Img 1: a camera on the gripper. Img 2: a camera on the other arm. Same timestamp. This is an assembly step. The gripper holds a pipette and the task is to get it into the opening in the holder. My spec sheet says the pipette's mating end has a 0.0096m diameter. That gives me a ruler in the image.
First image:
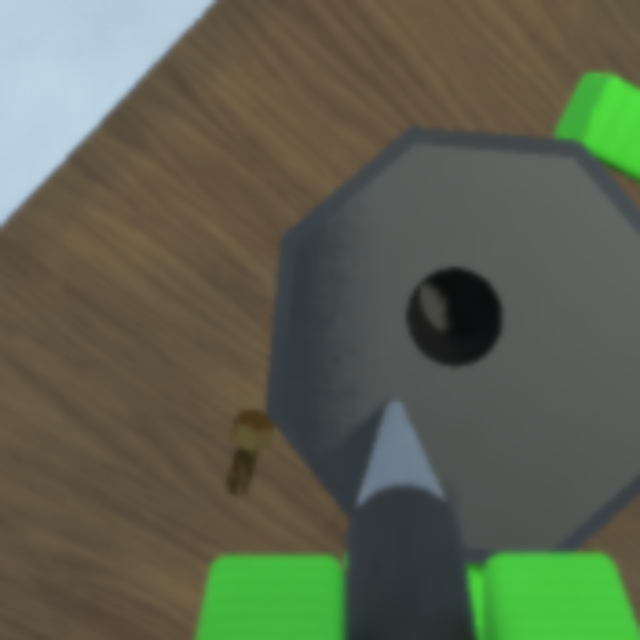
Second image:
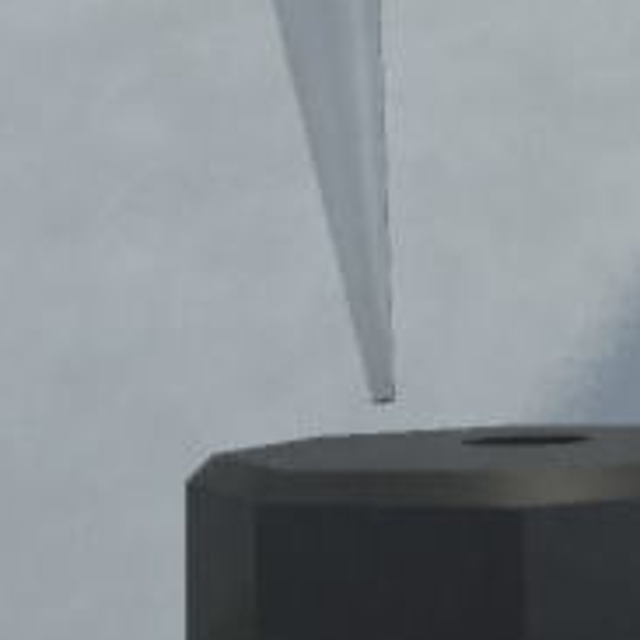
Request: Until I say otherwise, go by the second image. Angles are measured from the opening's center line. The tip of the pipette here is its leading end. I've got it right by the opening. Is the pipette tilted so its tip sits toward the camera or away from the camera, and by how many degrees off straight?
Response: Tip away from the camera, 9°
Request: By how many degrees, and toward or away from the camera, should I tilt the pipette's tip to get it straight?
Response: 9 degrees, toward the camera.
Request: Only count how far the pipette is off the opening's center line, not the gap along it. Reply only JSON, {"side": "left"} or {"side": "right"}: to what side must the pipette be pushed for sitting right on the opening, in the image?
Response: {"side": "right"}
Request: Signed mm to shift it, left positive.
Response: -11.7 mm
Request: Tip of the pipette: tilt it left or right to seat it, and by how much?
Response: Left by 7°
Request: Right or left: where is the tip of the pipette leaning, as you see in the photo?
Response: right
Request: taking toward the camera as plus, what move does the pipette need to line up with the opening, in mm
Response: +1.4 mm
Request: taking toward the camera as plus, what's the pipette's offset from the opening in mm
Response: -1.4 mm
